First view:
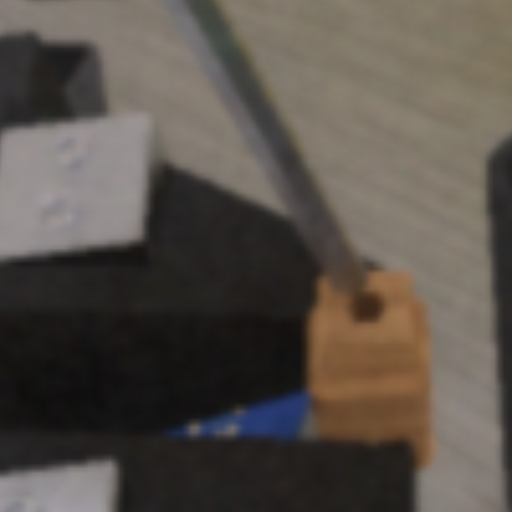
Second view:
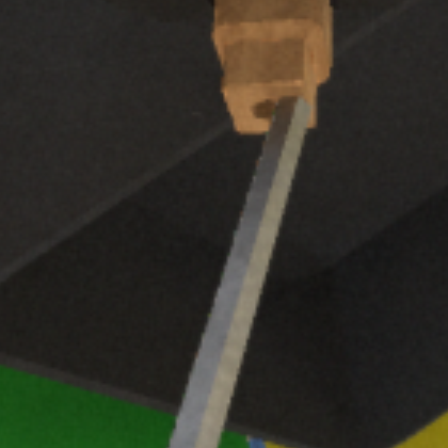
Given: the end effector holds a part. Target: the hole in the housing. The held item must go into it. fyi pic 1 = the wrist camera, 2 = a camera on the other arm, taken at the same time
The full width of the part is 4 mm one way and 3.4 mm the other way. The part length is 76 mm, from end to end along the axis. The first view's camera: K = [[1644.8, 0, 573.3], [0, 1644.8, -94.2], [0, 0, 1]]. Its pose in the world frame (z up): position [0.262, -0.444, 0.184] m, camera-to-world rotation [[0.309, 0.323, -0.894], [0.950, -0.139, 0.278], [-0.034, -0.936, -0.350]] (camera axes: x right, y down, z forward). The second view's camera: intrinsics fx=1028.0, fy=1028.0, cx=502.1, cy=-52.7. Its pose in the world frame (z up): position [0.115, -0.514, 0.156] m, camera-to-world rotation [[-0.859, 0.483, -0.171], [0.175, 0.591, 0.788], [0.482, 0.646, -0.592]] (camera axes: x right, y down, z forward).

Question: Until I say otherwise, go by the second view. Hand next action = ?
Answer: Swing the part's tail end 11° right and 8° farther from the camera, pivoting on its tip. Turn it 22° counterclockwise, as seen from its tail end. Move the part 2.4 mm left and 1.8 mm farther from the camera. Then push it straight in.

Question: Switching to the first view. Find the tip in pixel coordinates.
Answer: (352, 281)

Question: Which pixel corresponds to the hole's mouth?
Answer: (366, 307)

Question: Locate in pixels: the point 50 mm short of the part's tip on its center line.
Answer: (197, 8)

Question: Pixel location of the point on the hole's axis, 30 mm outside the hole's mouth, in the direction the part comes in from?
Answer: (347, 109)

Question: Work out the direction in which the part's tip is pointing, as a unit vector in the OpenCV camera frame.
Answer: [0.12, 0.59, 0.80]

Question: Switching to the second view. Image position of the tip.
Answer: (294, 106)

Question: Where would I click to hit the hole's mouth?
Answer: (269, 110)

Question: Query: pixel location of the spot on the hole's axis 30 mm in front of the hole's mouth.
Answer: (251, 413)

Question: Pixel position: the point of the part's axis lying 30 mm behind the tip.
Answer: (210, 386)

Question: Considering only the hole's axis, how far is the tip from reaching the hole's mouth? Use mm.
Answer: 0.6 mm

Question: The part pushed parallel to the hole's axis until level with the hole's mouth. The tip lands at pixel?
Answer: (294, 101)

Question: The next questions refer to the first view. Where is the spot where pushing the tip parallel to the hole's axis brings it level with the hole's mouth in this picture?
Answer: (352, 284)

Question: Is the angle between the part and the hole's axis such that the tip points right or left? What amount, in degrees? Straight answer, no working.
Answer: Right, 11°

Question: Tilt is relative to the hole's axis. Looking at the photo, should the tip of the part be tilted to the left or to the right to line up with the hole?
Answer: To the left.
